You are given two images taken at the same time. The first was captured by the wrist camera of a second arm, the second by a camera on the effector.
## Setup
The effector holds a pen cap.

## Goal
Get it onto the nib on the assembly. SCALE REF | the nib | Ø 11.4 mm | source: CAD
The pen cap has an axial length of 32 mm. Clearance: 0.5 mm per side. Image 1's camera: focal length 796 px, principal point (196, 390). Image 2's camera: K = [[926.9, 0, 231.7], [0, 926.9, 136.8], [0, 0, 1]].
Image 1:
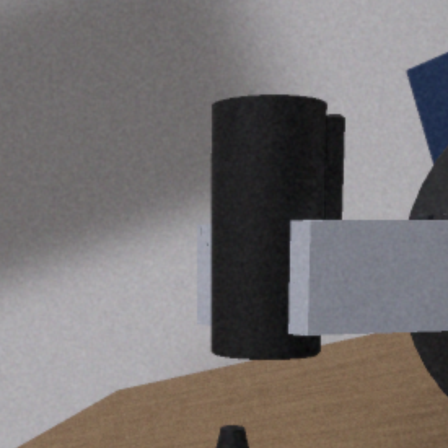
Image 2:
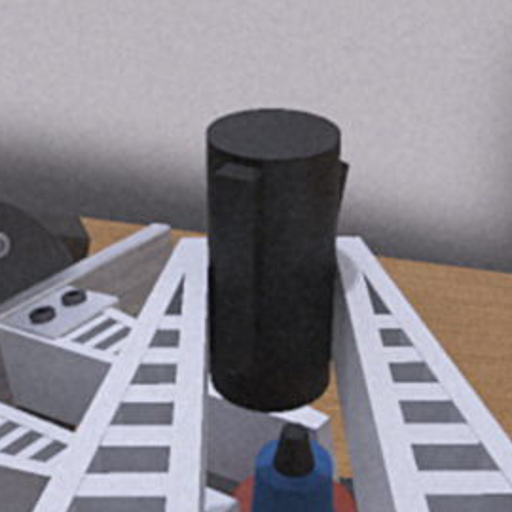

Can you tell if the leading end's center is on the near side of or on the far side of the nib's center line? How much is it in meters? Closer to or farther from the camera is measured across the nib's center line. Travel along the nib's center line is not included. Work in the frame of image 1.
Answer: Near side, 0.001 m
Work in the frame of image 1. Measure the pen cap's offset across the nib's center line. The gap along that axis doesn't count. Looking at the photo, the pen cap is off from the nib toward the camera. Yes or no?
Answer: Yes
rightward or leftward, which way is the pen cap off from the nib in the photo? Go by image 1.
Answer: rightward
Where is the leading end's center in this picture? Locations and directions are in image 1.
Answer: (265, 353)
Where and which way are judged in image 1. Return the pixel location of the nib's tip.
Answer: (232, 427)
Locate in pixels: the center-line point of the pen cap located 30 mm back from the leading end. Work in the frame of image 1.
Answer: (268, 124)
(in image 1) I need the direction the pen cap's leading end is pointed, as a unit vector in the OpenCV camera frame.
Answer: [0.00, 0.99, 0.17]
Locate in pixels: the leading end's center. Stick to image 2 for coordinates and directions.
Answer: (269, 375)
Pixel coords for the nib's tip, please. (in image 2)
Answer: (294, 430)
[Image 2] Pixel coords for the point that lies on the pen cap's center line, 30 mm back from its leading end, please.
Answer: (273, 151)
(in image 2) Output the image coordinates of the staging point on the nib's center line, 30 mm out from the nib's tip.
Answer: (300, 225)
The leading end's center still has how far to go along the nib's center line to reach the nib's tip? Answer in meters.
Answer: 0.011 m
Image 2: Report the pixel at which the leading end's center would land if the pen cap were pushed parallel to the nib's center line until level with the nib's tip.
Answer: (268, 444)
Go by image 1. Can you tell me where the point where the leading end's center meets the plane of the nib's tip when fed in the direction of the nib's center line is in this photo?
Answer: (264, 429)
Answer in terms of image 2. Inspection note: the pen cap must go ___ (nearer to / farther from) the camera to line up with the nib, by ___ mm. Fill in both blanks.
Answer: Farther from, 3 mm
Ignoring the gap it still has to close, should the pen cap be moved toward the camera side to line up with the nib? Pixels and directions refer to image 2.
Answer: No
